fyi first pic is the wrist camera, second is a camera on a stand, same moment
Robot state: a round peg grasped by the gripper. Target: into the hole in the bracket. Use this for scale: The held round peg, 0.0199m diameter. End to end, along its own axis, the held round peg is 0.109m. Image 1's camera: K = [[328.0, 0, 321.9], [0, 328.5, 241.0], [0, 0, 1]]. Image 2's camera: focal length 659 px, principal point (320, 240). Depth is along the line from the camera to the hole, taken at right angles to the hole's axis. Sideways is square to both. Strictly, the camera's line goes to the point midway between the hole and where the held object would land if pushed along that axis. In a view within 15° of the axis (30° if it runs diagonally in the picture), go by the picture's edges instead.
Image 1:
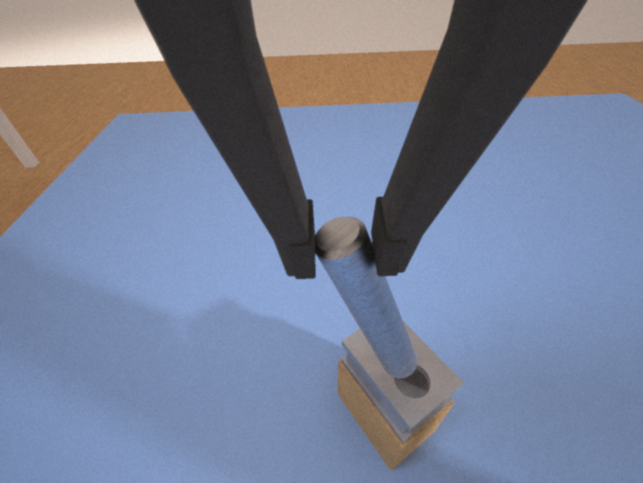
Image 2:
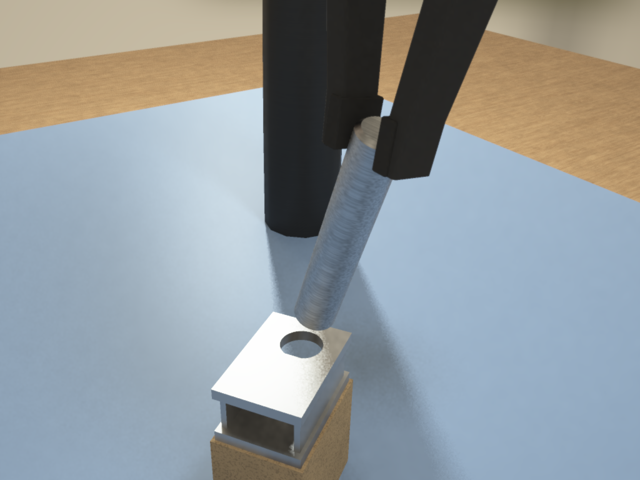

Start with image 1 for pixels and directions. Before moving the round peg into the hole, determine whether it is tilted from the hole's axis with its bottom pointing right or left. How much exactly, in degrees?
right, 17°
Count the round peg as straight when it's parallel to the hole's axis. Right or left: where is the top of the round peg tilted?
left
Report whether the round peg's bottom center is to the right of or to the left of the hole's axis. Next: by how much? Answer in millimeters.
left, 9.6 mm
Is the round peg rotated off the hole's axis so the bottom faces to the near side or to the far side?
far side
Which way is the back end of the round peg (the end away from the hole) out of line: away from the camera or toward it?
Toward it
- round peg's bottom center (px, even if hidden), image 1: (400, 361)
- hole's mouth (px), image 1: (412, 380)
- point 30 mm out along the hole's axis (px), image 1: (421, 357)
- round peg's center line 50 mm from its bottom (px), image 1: (378, 318)
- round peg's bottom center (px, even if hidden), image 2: (313, 315)
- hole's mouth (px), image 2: (301, 344)
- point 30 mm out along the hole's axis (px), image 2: (302, 294)
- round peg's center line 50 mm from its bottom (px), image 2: (340, 243)
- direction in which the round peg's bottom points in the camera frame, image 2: [-0.23, 0.68, 0.69]
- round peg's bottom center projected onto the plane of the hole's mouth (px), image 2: (312, 356)
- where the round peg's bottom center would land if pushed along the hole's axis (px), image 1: (394, 379)
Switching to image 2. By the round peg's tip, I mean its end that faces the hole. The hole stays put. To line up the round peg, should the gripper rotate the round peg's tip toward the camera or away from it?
Rotate the tip 16° toward the camera.
